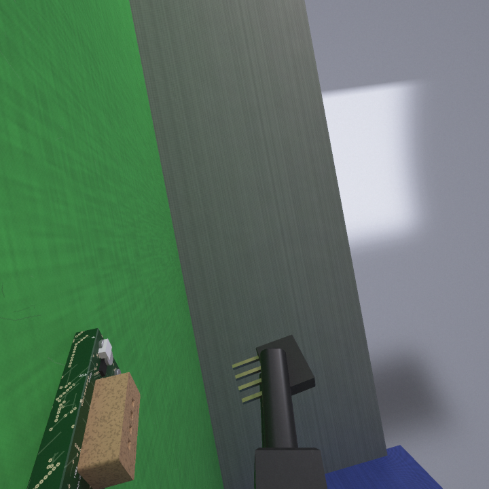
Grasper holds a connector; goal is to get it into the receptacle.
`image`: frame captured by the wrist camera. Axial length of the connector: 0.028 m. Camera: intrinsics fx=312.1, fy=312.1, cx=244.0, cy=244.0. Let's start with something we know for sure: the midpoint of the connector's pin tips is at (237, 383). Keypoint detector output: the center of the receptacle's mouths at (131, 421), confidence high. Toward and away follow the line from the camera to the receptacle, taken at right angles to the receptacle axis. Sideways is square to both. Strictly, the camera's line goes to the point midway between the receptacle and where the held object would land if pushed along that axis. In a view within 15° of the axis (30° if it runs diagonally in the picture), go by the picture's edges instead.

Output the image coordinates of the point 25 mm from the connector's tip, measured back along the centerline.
(296, 361)
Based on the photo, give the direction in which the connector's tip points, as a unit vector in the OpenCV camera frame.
[-0.95, 0.30, -0.12]
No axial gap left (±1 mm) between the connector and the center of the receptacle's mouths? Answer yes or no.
No
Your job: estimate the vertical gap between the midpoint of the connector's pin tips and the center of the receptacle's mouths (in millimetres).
41 mm
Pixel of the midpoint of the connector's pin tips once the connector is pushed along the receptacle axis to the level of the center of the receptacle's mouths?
(132, 409)
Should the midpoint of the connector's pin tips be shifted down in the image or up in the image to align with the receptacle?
Down
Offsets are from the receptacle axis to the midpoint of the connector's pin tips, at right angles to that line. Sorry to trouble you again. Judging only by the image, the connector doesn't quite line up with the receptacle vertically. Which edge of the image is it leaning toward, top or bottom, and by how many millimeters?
Top, 4 mm
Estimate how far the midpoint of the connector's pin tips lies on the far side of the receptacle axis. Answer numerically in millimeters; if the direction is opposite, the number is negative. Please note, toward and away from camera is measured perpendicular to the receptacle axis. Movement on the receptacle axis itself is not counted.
2
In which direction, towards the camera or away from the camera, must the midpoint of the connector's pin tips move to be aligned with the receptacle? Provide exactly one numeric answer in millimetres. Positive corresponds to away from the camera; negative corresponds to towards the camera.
-2
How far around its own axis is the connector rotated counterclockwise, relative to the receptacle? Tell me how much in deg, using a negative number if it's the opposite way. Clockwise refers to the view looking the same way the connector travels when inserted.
0
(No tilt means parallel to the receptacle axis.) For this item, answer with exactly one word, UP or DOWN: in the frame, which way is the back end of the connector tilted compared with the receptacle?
UP
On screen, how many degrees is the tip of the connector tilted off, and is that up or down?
6°, down
